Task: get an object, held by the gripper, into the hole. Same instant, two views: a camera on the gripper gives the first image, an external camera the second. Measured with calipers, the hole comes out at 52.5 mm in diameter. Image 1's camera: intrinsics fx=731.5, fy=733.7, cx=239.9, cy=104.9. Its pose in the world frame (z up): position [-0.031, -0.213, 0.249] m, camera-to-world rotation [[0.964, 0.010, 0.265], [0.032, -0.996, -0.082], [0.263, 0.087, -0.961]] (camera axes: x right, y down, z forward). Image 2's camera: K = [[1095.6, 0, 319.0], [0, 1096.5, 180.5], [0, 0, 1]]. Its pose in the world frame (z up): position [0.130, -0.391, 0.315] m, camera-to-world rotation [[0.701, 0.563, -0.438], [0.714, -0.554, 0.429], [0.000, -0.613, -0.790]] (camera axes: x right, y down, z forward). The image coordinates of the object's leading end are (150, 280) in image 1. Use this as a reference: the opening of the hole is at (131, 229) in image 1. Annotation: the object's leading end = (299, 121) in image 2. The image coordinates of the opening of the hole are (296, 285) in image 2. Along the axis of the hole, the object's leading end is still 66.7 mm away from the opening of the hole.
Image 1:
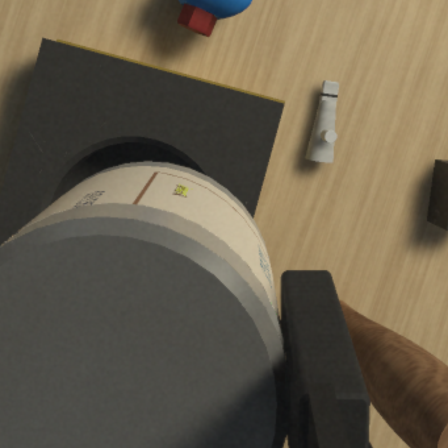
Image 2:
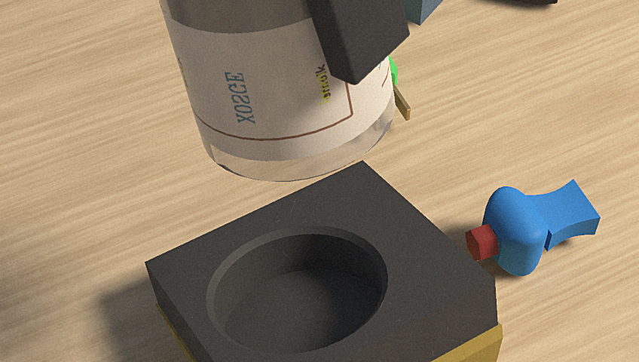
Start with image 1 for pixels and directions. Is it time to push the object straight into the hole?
Not yet. Swing the object's back end 3.0° up in the image, pivoting on its leading end. Shift the object 14.8 mm left and 1.4 mm down in the image. Then slide it straight in.
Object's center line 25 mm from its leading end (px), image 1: (134, 322)
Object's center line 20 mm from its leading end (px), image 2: (284, 59)
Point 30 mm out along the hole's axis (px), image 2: (280, 210)
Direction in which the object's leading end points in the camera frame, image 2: [0.17, 0.75, 0.64]
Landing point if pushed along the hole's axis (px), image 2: (333, 303)
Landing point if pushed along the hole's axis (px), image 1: (179, 224)
